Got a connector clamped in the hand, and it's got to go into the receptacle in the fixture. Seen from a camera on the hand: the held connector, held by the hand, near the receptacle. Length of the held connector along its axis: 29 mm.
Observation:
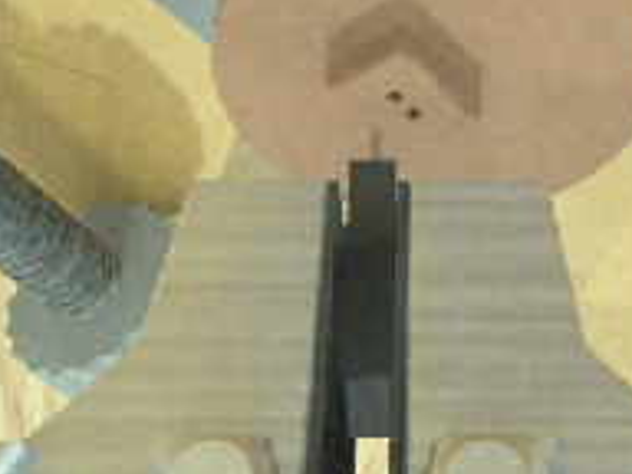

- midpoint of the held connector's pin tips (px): (376, 143)
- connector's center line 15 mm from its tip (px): (373, 266)
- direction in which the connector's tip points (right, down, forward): [-0.03, -0.70, 0.72]
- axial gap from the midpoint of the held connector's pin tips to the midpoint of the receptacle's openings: 6.4 mm
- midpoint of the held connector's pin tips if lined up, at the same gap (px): (402, 164)
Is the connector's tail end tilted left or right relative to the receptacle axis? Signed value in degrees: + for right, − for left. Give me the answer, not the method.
0.7
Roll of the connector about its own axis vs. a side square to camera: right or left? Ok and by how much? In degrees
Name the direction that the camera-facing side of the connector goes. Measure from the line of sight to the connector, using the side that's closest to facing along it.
Can't tell exactly from this view: somewhere between 25.0 degrees left and 5.0 degrees right. A closer look or another angle would help.
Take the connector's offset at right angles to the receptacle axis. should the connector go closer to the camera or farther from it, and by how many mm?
farther from the camera, 2.6 mm
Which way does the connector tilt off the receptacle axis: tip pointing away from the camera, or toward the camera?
away
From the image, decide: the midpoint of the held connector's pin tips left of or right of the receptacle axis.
left
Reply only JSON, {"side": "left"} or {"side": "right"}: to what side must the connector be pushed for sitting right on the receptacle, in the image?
{"side": "right"}
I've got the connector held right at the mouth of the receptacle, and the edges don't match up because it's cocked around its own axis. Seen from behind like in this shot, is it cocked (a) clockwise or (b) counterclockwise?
a
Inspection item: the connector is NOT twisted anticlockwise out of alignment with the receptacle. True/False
True
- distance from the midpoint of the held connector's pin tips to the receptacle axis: 3.3 mm
